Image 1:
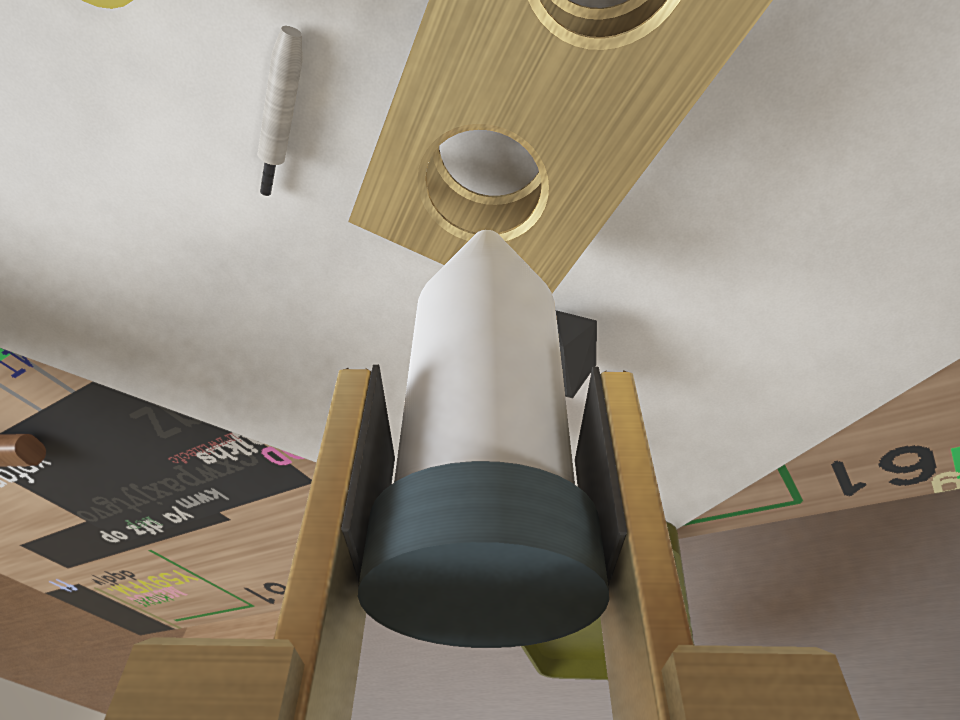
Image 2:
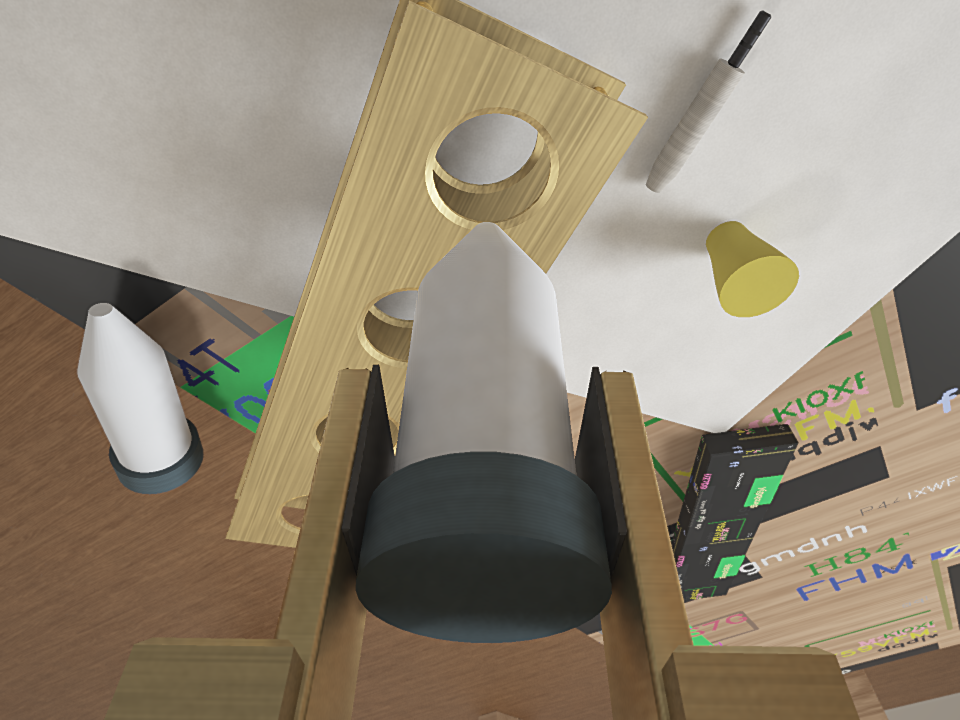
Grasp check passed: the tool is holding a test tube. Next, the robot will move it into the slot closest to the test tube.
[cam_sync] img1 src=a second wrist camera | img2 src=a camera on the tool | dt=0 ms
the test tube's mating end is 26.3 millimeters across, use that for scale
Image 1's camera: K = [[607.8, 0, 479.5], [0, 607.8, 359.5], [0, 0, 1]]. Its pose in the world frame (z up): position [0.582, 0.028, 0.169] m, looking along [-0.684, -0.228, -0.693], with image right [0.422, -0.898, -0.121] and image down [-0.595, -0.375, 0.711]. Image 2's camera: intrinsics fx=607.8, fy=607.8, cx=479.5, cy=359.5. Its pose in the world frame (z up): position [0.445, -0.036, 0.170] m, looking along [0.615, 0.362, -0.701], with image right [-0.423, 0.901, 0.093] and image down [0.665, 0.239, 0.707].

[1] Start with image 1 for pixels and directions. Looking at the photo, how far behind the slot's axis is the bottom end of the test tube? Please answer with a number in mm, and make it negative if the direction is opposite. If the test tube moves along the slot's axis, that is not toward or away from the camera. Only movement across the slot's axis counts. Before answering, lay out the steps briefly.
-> Image 1: tip at (486, 242), slot at (482, 188)
Image 2: tip at (486, 235), slot at (492, 174)
Let g be the gap along the axis, d the offset away from image 1's camera, and s the offset to the right in image 1
s ≈ 3.6 mm
In image 1 it looks 10.8 mm out along the axis: 0.51 g + 0.86 d - 0.02 s = 10.8
In image 2 it looks 11.9 mm out along the axis: 0.48 g - 0.81 d - 0.33 s = 11.9
Solving: g = 24.3 mm, d = -1.8 mm
Answer: -1.8
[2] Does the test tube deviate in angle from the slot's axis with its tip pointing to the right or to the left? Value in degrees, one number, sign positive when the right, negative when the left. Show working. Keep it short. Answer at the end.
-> Tip at (486, 242)
50 mm back along its center line: (485, 423)
If it were straight, that would be at (451, 422)
The difference has a component of 32.7 px to the right
At about 6.24 px/mm, that's 32.7 / 6.24 = 5.2 mm
Its rear end leans asin(5.2 / 50) = 6° that way, so its tip points to the left
Answer: -6
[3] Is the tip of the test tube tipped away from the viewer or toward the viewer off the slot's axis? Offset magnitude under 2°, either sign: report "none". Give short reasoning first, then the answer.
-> Tip at (486, 242)
50 mm back along its center line: (485, 423)
If it were straight, that would be at (451, 422)
The difference has a component of 4.4 px toward the viewer
At about 3.87 px/mm, that's 4.4 / 3.87 = 1.1 mm
Its rear end leans asin(1.1 / 50) = 1° that way, so its tip points away from the viewer
Answer: none
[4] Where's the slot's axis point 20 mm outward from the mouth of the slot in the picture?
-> (472, 234)
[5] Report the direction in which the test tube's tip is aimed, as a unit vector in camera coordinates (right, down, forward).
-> [0.01, -0.71, 0.70]
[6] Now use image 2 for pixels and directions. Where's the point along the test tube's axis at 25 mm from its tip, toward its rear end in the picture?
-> (486, 311)
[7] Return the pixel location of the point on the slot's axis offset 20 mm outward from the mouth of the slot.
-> (502, 219)
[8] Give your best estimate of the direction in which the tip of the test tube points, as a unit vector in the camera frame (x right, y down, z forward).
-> [0.01, -0.71, 0.70]
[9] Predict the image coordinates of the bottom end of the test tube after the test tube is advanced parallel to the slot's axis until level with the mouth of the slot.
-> (476, 178)
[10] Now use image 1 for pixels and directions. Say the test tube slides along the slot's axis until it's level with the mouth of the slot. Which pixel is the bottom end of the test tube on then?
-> (498, 185)
